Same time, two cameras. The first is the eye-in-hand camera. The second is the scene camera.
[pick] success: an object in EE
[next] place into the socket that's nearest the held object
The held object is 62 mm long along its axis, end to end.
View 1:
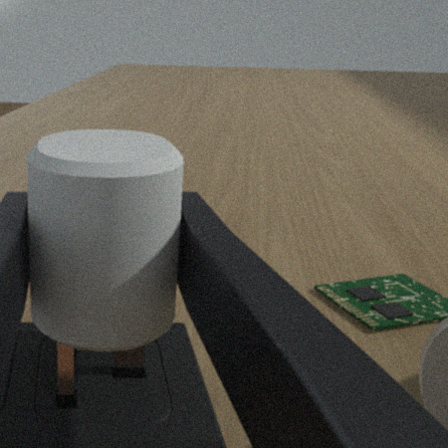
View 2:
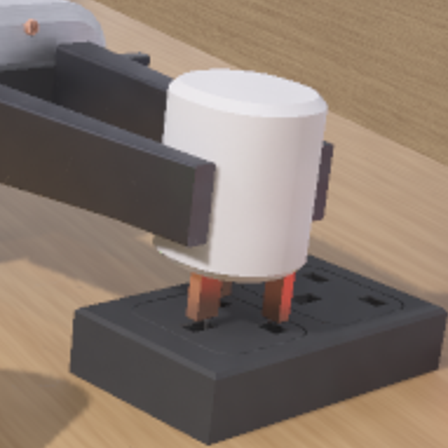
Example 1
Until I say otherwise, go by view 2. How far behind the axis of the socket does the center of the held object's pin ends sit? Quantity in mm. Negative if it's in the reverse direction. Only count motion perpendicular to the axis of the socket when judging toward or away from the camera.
-0.3

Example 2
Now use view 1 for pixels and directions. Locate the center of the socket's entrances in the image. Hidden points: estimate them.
(101, 371)

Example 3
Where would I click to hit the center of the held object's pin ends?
(101, 362)

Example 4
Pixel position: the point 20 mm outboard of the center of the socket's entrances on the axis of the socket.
(102, 307)

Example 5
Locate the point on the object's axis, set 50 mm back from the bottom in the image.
(103, 190)

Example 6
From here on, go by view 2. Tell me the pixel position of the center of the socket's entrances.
(218, 320)

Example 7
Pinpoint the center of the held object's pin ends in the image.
(221, 312)

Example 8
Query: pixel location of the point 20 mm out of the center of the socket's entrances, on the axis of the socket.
(227, 251)

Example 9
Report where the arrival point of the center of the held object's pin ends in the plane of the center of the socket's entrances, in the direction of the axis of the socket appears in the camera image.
(220, 321)

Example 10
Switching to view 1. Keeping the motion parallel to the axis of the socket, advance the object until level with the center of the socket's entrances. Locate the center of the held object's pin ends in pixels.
(101, 370)
